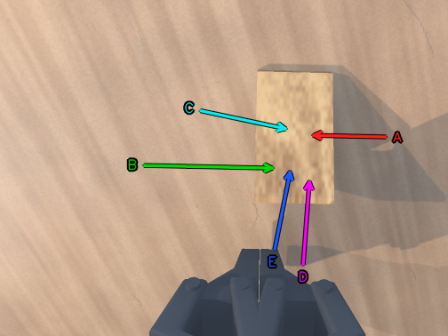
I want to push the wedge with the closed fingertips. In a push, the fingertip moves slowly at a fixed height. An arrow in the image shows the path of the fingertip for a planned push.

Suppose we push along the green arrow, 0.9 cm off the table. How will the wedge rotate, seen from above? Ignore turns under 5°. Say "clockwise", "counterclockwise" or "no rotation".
counterclockwise

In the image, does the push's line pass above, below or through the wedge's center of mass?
Below it

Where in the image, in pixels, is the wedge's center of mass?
[292, 144]

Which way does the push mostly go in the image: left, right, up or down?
right

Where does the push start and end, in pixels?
From [144, 165] to [272, 168]
